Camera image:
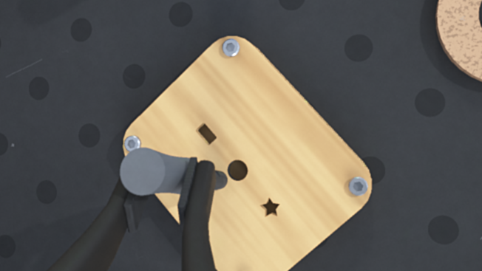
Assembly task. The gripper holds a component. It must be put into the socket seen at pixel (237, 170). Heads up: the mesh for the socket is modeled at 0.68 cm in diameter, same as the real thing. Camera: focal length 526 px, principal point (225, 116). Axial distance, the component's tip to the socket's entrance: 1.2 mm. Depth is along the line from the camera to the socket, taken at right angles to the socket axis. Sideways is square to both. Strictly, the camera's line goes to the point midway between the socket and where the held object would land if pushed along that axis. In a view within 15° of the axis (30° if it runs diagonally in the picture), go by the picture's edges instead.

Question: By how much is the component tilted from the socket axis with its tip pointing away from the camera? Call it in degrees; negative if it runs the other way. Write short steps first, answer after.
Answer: Tip at (218, 180)
50 mm back along its center line: (166, 173)
If it were straight, that would be at (159, 201)
The difference has a component of 15.2 px closer to the camera
At about 4.09 px/mm, that's 15.2 / 4.09 = 3.7 mm
Its back end leans asin(3.7 / 50) = 4° that way, so its tip points farther from the camera
Final answer: 4
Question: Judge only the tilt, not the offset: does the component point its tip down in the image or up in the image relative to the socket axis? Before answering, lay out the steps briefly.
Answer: Tip at (218, 180)
50 mm back along its center line: (166, 173)
If it were straight, that would be at (159, 201)
The difference has a component of 23.7 px up in the image
At about 4.4 px/mm, that's 23.7 / 4.4 = 5.4 mm
Its back end leans asin(5.4 / 50) = 6° that way, so its tip points down in the image
Final answer: Down
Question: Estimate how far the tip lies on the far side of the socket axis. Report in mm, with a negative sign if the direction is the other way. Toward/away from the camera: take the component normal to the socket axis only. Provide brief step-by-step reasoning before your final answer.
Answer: Tip at (218, 180), socket at (237, 170)
Gap along the axis ≈ 1.2 mm
Pushed straight in, it lands at (219, 179)
Its miss has a component of 19.8 px farther from the camera
Scale that way ≈ 3.01 px/mm
Offset = 19.8 / 3.01 = 6.6 mm
Final answer: 6.6
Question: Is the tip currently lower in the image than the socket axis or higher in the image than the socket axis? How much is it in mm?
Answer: 1.0 mm lower
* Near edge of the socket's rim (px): (247, 166)
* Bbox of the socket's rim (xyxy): [227, 159, 247, 180]
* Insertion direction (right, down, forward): [0.26, 0.02, 0.97]
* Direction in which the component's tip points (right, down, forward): [0.23, 0.14, 0.96]
